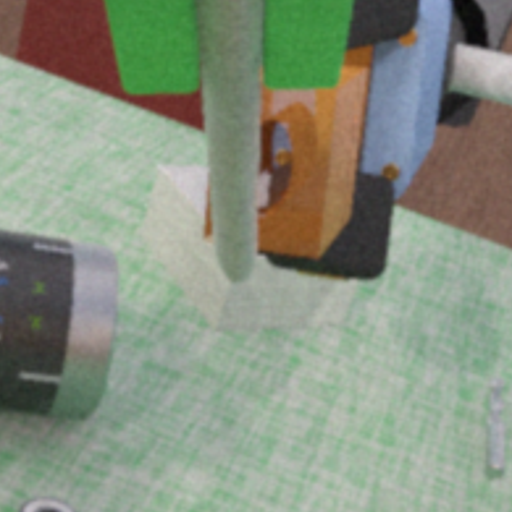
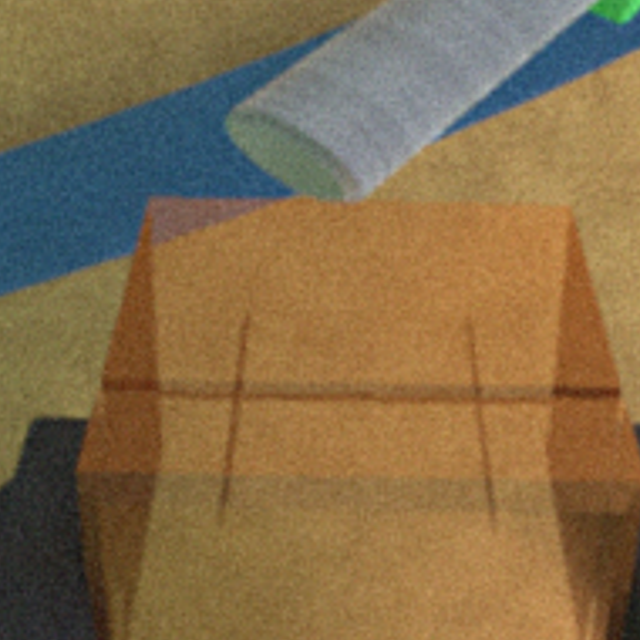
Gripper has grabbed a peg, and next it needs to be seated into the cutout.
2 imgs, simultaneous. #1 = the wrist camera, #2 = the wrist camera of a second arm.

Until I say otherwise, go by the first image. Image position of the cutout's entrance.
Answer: (267, 167)
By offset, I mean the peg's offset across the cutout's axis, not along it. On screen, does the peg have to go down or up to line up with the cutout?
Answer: Up
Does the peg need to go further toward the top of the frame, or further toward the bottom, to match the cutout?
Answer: Further toward the top
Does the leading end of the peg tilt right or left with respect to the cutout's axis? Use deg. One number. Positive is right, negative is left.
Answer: -11
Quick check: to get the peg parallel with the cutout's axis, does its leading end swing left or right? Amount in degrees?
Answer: 11° right
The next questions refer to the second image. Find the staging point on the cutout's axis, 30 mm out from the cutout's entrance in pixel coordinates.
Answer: (357, 176)
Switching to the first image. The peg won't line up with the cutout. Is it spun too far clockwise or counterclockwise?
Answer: It's spun 14° too far counterclockwise.
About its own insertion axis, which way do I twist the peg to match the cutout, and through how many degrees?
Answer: Clockwise, through 14 degrees.
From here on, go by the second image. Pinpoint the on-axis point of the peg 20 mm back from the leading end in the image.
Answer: (397, 75)
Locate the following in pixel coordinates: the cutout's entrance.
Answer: (357, 331)
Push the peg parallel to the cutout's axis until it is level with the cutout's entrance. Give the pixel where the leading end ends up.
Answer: (271, 312)
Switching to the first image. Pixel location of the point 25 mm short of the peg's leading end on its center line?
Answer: (233, 185)
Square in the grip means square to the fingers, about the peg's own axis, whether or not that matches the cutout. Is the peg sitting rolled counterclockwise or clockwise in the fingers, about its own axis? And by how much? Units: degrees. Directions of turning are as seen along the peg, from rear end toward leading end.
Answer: 4° counterclockwise
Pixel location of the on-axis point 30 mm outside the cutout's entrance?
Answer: (228, 199)
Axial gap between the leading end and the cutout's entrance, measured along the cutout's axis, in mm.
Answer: 29.4 mm
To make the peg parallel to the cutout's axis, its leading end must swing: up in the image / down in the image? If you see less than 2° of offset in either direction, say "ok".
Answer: up
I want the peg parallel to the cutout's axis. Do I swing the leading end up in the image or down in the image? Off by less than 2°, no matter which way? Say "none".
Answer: up
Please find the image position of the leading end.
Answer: (235, 239)
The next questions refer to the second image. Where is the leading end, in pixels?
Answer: (285, 162)
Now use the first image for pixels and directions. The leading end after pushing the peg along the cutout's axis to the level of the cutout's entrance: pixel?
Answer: (272, 204)
